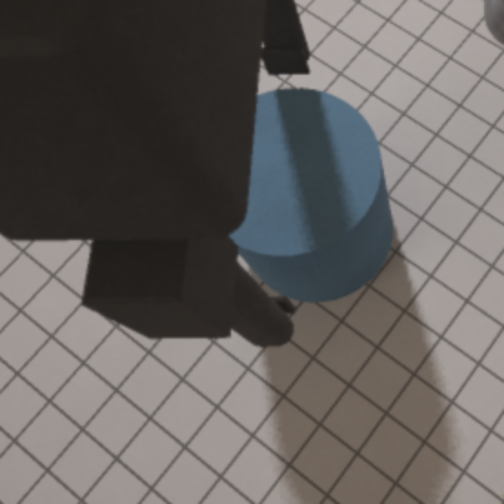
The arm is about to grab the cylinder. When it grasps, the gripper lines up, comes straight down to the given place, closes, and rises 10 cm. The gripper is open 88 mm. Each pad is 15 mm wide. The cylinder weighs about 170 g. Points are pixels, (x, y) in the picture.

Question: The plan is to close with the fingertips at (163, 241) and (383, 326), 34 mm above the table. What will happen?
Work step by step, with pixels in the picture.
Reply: Way in: clear.
The fingers overlap it by 28 mm from their tips.
They meet a corner or a slope.
That's too steep for friction to hold.
Answer: It slips out as the fingers close.
